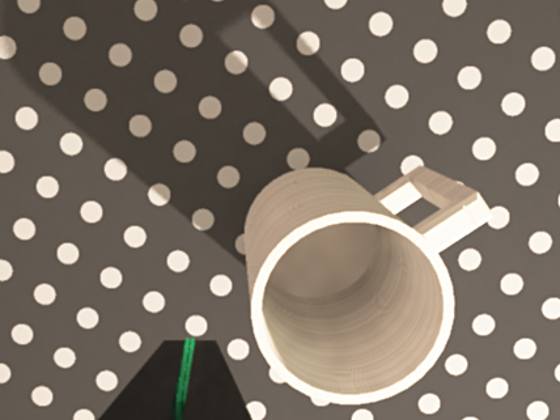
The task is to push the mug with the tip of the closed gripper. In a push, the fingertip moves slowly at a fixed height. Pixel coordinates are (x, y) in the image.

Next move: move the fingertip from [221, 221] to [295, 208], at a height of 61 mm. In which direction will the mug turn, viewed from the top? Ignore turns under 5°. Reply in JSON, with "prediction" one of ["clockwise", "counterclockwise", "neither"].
{"prediction": "clockwise"}
